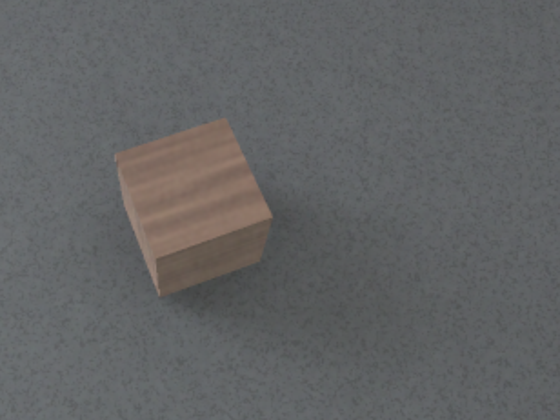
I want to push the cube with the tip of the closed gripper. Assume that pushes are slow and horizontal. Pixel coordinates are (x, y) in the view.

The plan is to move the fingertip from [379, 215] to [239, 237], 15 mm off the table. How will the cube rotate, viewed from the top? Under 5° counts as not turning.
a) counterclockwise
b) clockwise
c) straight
b
